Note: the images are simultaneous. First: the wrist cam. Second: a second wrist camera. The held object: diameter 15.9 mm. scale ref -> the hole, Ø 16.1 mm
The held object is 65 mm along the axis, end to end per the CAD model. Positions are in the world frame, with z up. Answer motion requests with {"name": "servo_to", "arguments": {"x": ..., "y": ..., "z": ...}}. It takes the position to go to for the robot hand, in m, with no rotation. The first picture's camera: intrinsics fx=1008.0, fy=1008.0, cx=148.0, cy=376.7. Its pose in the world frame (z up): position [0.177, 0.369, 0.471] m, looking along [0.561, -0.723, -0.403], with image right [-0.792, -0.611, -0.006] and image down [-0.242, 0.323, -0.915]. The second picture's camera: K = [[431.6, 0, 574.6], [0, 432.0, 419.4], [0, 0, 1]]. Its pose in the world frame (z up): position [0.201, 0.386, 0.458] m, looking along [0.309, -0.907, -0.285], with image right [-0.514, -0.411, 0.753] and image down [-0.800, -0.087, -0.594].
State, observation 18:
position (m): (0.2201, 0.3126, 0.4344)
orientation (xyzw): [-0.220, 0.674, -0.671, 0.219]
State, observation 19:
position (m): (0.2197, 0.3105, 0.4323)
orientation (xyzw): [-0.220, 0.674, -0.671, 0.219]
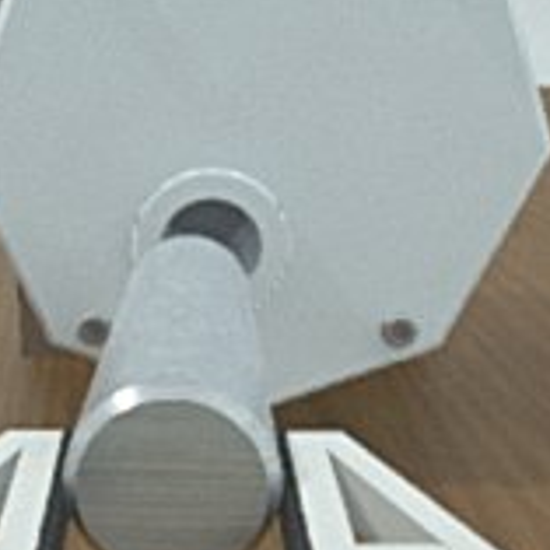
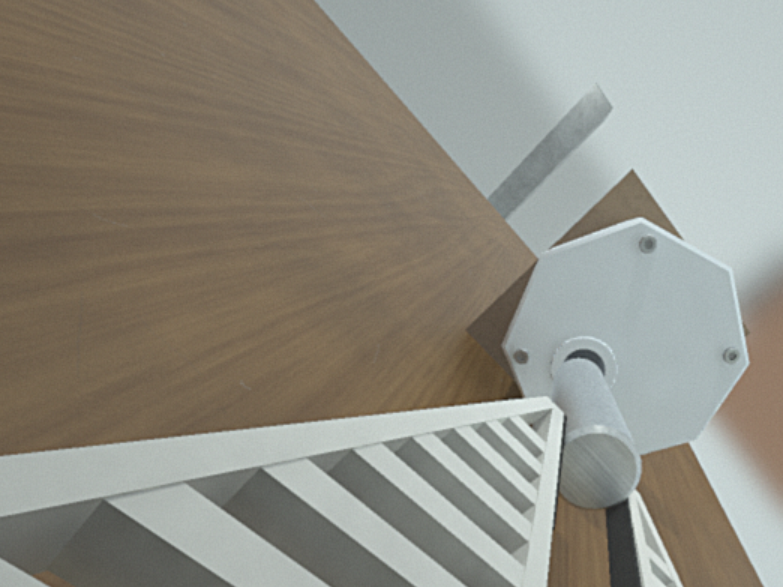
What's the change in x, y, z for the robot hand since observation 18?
(-0.0004, -0.0021, -0.0021)
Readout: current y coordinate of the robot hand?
0.3105
